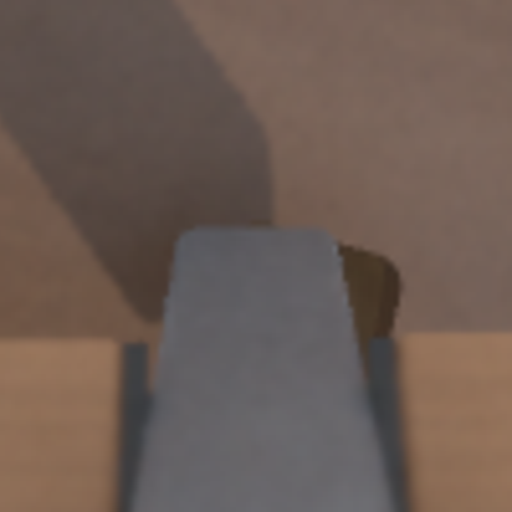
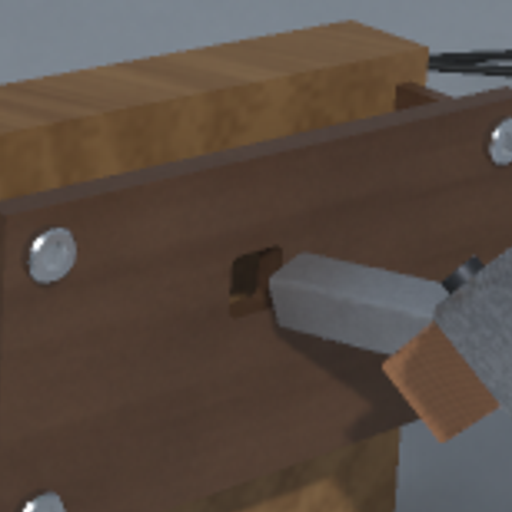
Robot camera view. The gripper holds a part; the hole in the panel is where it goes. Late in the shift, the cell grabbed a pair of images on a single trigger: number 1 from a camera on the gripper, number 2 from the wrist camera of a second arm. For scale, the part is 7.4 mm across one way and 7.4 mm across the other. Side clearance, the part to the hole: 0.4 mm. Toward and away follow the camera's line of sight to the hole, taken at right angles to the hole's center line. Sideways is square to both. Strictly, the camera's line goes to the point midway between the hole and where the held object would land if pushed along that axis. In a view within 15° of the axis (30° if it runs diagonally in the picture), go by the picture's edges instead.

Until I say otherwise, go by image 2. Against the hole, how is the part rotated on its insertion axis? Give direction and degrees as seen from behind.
Anticlockwise 16°

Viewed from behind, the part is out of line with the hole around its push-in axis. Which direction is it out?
Counterclockwise

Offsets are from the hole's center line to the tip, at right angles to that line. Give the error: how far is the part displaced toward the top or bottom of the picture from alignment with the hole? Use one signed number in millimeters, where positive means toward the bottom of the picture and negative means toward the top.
-1.1 mm

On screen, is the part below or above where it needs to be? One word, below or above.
above

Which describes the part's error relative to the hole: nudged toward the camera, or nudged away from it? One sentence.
It's nudged away from the camera.

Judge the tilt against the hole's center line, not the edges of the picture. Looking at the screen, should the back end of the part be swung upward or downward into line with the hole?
downward

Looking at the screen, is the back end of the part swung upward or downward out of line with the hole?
upward

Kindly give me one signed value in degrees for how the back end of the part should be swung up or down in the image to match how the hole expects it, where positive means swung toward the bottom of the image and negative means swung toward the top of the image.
+9°
